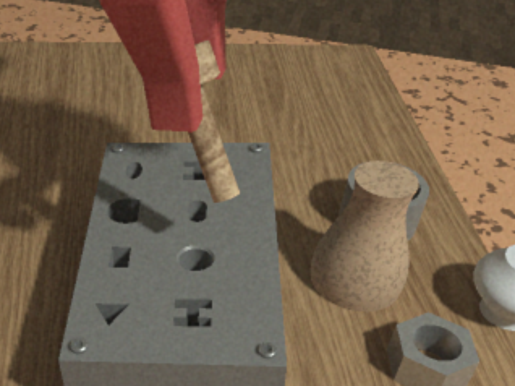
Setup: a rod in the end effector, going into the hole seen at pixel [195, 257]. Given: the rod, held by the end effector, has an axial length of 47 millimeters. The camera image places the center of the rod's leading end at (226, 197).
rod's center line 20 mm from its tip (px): (205, 137)
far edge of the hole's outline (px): (195, 247)
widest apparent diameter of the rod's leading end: 28 px
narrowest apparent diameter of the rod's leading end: 6 px
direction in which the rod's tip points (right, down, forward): [0.36, 0.89, 0.28]
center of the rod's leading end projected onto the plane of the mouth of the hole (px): (224, 259)
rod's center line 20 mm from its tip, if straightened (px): (227, 143)
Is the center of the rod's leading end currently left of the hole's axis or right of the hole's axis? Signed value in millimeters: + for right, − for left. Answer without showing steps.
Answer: 10
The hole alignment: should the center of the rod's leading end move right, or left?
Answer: left
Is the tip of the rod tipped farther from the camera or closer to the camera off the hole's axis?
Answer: closer
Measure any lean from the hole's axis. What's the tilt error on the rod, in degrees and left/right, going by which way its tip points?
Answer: 20° right
